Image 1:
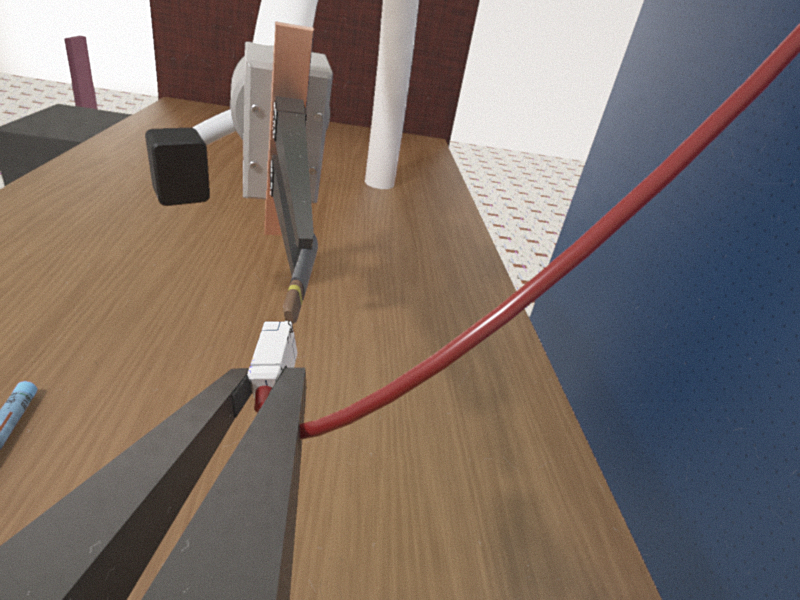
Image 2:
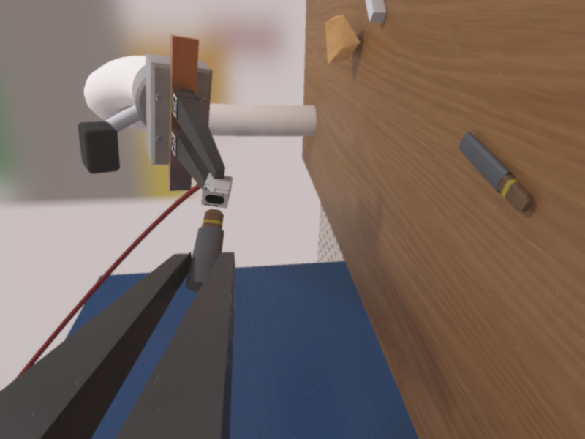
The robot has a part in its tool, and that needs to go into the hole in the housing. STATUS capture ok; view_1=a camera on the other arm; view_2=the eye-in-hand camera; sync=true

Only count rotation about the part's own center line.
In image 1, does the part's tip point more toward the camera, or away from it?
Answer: toward

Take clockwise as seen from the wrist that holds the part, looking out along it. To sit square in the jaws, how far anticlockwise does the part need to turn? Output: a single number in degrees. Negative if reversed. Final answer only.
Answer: 14

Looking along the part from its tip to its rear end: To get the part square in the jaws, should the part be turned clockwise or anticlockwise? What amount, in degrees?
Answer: 14 deg clockwise

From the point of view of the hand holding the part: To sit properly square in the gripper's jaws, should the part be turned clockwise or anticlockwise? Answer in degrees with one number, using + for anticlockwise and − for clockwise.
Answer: 14
